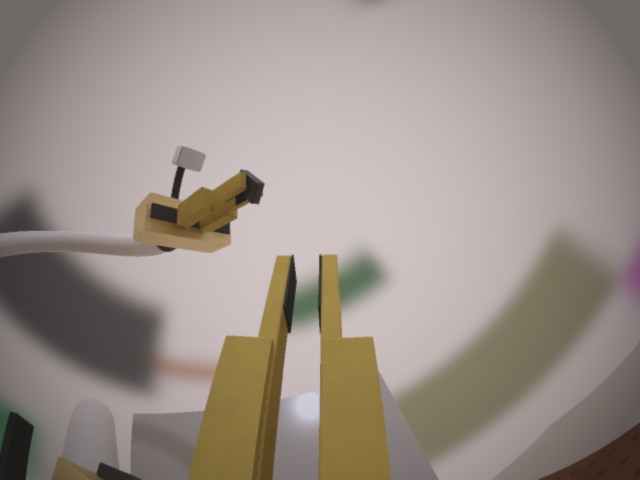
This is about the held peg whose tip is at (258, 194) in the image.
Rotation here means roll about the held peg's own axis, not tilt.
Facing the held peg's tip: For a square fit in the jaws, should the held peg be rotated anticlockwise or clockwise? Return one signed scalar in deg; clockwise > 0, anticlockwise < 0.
16

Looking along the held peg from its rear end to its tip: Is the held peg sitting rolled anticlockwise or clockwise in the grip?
clockwise

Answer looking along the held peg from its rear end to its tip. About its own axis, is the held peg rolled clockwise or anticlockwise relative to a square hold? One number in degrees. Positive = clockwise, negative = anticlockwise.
16

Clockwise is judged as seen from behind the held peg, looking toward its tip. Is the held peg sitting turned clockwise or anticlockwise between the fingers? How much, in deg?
clockwise, 16°
